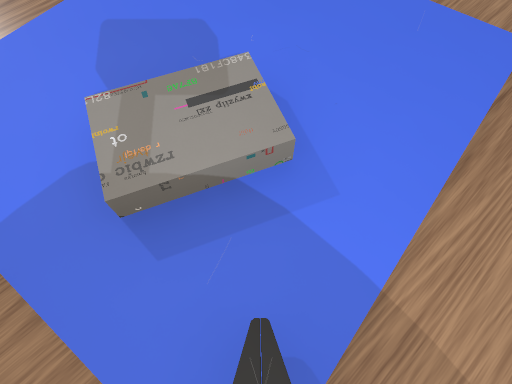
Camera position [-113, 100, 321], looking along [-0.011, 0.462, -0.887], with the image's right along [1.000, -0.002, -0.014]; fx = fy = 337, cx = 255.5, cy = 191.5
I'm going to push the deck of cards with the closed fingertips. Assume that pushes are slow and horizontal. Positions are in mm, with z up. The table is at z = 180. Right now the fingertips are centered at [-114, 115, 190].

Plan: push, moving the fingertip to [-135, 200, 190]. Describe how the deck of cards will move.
It slides, and turns counterclockwise by about 15° (seen from above).
